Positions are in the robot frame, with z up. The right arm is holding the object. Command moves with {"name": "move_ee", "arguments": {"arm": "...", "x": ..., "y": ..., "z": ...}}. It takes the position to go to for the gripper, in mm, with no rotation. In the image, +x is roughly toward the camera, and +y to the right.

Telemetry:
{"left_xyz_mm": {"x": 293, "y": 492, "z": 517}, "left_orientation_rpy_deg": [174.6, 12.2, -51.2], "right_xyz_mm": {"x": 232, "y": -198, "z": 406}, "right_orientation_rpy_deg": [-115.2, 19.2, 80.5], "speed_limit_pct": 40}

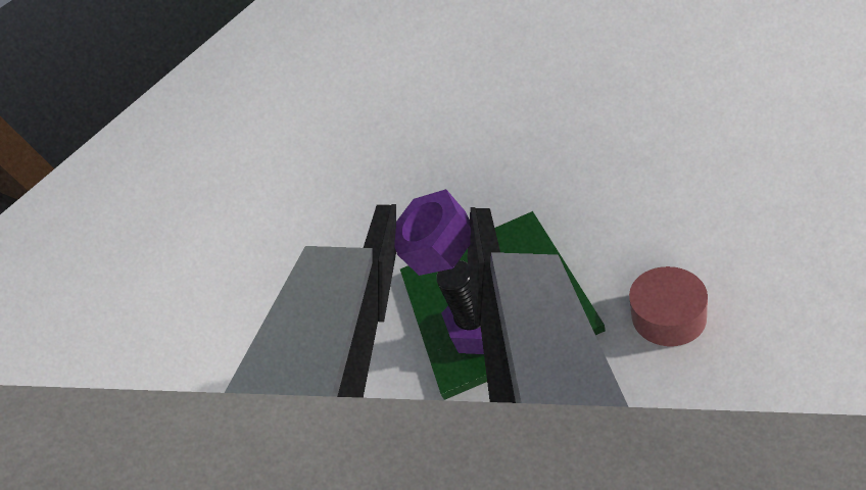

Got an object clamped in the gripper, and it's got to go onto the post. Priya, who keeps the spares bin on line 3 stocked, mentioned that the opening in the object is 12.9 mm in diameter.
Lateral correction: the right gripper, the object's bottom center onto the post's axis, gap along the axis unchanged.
{"name": "move_ee", "arguments": {"arm": "right", "x": 223, "y": -200, "z": 406}}
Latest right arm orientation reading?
[-115.2, 19.2, 80.5]
